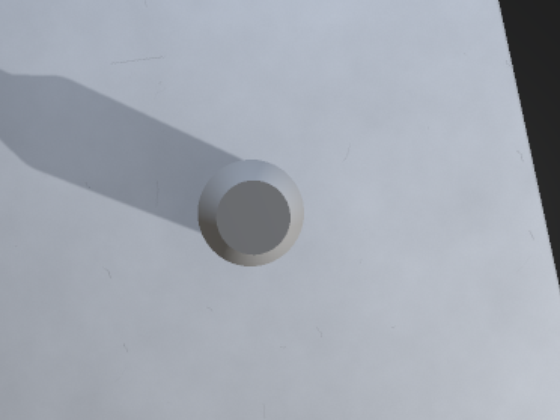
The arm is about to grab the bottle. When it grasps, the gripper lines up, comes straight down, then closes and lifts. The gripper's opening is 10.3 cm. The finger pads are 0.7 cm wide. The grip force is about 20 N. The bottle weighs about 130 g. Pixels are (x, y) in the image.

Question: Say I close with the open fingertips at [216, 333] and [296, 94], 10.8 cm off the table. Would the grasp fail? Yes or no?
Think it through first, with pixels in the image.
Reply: Way in: clear.
The fingers overlap it by 2.2 cm from their tips.
Width at the pads: 2.7 cm
Once gripped, the pads press on it head-on.
Weight: about 130 g
Center of mass: [249, 210], 0.2 cm horizontally from the middle of where it's gripped
The pads can hold that.
Answer: No
